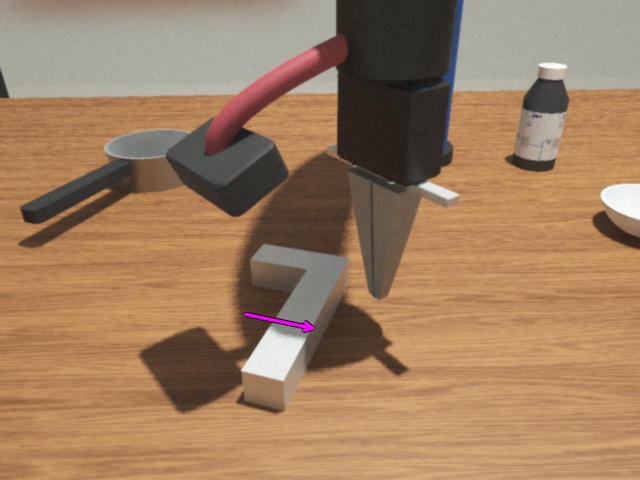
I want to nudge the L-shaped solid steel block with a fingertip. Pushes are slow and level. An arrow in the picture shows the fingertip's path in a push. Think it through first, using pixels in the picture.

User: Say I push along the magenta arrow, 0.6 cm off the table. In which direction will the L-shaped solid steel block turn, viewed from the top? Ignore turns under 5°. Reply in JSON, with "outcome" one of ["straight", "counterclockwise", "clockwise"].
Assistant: Center of mass: (298, 305)
Path: (246, 314) to (312, 328)
Looking along the push, its line passes 1.5 cm right of the center of mass.
Pushing on the right turns it counterclockwise.
Answer: {"outcome": "counterclockwise"}
